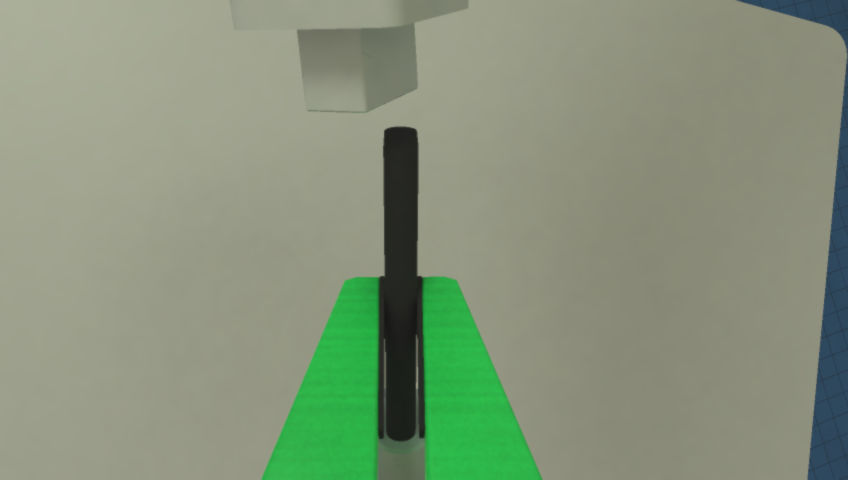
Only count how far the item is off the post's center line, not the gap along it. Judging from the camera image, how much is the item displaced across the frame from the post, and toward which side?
6.0 mm toward the left

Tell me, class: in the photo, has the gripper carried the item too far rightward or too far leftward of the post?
It has carried it too far leftward.

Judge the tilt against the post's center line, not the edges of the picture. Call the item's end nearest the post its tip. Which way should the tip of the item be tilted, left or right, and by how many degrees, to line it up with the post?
Left, 4 degrees

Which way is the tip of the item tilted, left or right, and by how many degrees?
Right, 4 degrees

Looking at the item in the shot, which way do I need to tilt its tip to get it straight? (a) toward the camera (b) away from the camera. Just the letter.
b

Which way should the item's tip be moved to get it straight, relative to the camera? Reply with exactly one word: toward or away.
away

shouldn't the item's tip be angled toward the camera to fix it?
no
